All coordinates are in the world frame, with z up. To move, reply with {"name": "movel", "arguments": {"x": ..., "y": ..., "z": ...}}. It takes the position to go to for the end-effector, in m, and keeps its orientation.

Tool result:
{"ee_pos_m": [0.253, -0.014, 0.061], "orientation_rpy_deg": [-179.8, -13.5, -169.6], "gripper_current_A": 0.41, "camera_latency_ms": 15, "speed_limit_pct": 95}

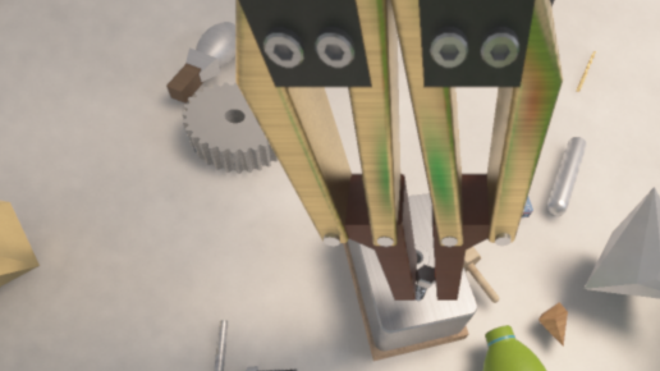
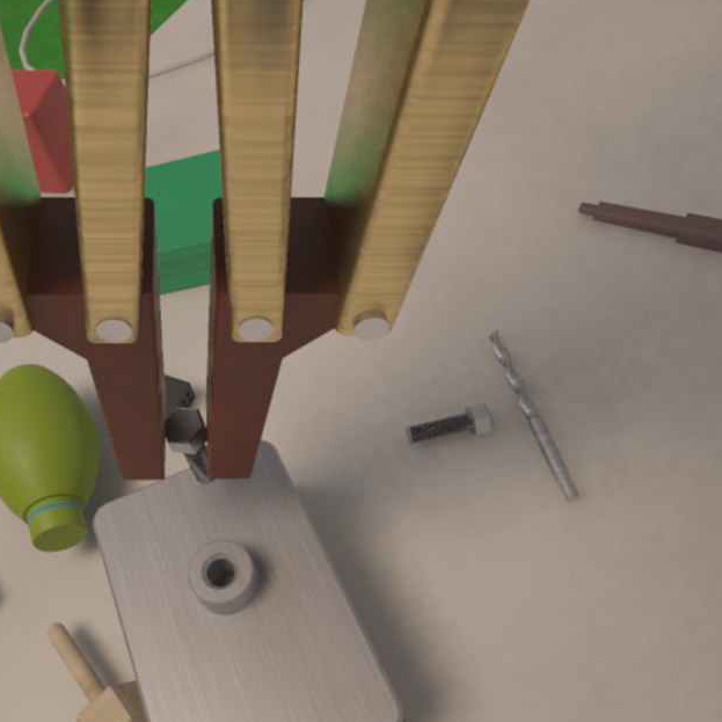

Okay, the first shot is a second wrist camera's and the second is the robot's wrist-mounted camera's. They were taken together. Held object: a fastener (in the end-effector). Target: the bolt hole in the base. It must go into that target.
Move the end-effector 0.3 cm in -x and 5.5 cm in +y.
{"name": "movel", "arguments": {"x": 0.250, "y": 0.041, "z": 0.061}}
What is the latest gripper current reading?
0.41 A
